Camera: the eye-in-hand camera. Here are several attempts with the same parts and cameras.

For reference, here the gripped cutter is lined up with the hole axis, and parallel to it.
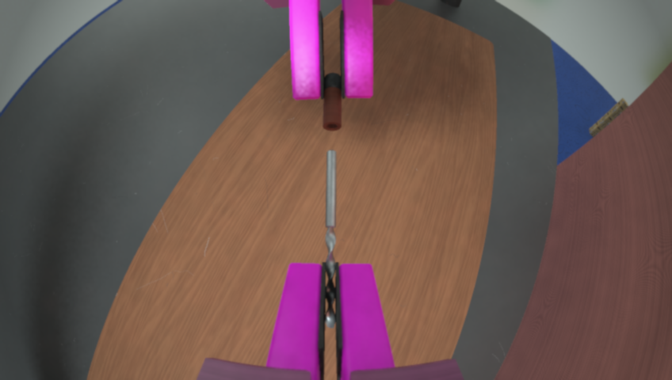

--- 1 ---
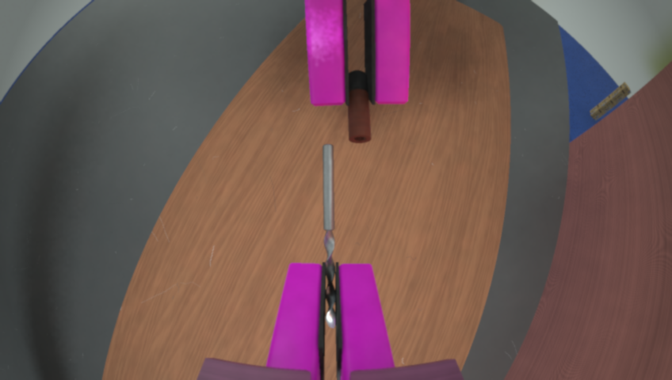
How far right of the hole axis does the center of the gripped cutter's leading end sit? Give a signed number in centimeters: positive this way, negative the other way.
-0.98

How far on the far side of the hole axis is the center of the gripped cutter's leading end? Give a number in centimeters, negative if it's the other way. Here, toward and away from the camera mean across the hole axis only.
0.36

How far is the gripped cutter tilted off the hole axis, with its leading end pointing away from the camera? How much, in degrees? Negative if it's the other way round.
-7

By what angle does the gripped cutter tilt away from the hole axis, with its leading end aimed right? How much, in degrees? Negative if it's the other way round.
0

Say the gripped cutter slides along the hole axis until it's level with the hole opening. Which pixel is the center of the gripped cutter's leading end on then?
(328, 144)

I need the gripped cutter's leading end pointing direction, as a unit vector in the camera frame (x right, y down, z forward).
[-0.01, -1.00, 0.10]

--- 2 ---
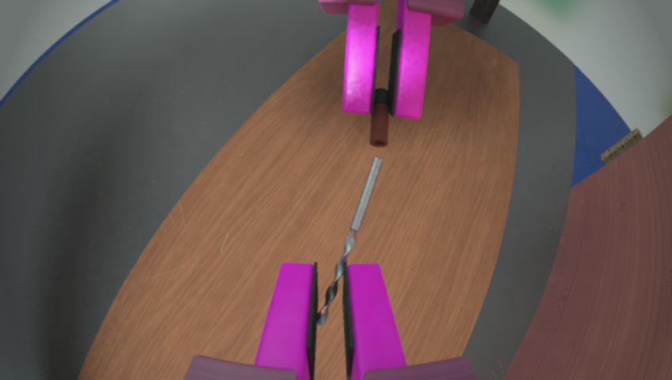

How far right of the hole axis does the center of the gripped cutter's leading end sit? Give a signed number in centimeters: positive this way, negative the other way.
0.02

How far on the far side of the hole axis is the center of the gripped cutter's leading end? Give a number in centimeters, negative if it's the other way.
-0.18

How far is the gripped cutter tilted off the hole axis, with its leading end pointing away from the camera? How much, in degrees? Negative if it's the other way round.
2

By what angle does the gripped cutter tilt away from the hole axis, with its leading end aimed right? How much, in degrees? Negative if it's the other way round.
14

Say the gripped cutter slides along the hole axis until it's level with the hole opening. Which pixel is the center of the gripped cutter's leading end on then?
(379, 141)

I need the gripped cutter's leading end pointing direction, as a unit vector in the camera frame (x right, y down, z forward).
[0.34, -0.89, 0.30]

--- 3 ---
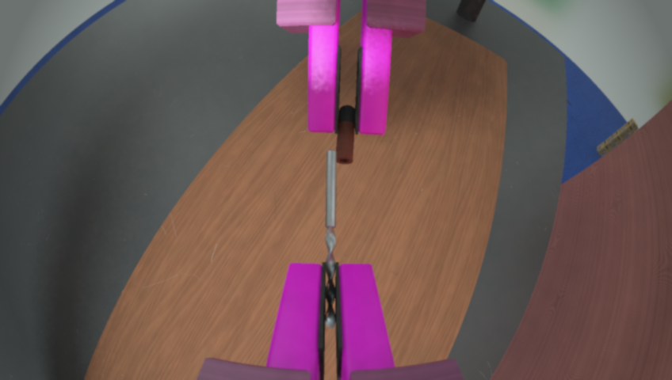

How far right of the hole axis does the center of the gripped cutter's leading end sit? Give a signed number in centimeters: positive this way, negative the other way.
-0.48

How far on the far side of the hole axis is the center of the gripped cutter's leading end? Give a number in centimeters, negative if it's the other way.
-0.87

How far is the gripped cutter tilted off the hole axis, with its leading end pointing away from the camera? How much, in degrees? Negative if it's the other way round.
0

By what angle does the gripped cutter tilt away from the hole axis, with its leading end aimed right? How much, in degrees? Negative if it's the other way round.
-4

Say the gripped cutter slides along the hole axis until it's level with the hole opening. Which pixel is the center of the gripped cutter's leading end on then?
(331, 150)

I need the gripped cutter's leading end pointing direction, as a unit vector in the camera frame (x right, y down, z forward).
[0.00, -0.95, 0.30]

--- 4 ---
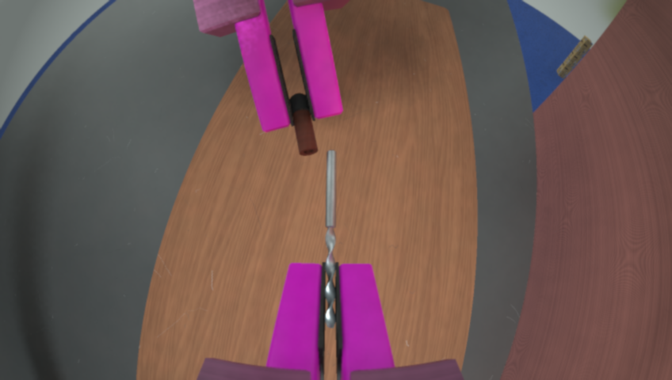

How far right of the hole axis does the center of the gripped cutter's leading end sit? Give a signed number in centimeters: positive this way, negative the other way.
0.79

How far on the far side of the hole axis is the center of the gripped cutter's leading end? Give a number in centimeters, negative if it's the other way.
-0.13

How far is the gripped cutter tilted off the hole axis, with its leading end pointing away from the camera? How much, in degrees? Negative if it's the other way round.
4

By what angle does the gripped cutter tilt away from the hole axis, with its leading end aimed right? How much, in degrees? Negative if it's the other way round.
13

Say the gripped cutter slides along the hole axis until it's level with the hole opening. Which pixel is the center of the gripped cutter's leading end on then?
(330, 145)

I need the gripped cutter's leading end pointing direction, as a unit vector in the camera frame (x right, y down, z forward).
[0.00, -0.95, 0.30]

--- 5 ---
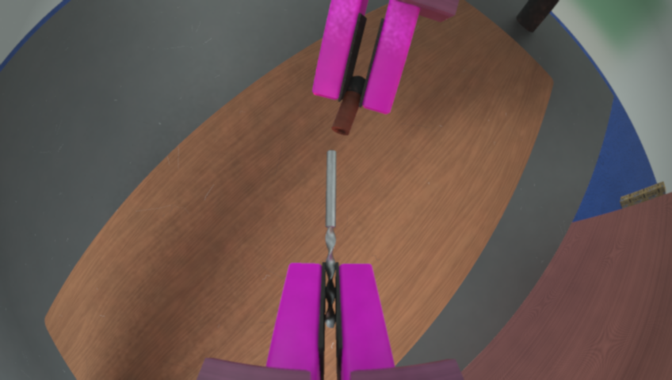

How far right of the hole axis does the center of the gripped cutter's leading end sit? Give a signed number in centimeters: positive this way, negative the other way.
-0.03

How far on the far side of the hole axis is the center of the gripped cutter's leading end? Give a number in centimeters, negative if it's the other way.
-0.21

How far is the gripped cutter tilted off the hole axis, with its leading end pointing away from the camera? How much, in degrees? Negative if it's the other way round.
10

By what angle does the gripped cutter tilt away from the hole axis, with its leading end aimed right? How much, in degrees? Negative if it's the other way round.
-18

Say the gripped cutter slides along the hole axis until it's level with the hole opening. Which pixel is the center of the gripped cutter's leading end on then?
(340, 128)

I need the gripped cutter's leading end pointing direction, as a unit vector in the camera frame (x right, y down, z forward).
[0.00, -0.95, 0.30]

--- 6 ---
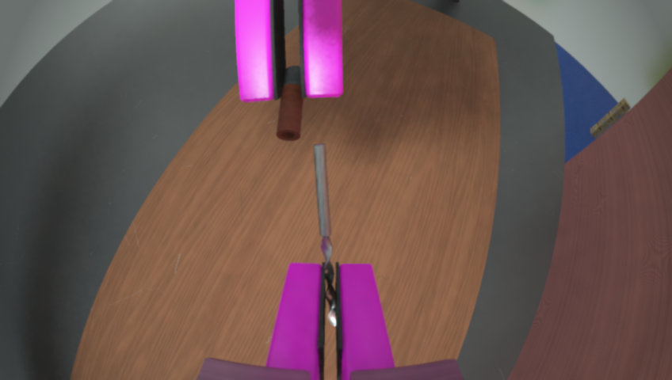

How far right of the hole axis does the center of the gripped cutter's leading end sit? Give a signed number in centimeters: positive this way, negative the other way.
0.88

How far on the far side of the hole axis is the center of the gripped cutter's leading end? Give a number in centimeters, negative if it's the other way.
0.08

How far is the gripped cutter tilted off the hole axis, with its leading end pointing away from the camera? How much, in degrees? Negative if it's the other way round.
-23

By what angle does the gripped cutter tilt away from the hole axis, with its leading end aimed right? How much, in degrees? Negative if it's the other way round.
-7

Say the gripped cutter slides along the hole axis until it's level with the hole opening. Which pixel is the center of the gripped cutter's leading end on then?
(319, 138)

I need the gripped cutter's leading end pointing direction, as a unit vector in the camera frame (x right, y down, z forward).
[-0.06, -0.99, -0.10]

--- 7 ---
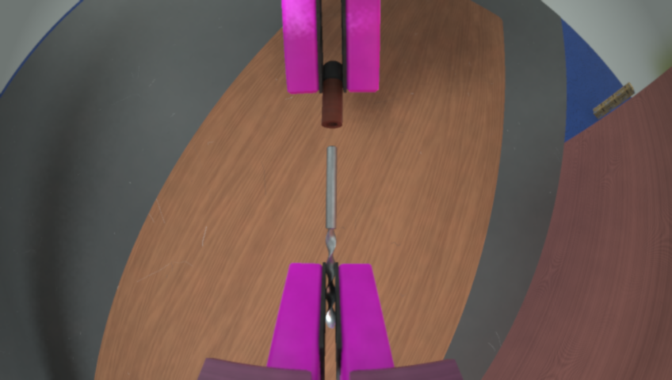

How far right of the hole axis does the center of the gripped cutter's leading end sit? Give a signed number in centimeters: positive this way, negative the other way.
0.01

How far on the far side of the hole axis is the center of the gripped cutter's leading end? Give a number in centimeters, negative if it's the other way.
0.31

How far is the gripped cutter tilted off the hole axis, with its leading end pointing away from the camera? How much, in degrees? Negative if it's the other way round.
0

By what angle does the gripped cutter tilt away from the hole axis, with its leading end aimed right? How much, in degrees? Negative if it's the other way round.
0

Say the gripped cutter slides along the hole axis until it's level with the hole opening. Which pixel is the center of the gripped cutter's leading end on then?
(332, 128)

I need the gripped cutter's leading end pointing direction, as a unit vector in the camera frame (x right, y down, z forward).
[0.01, -0.98, 0.18]
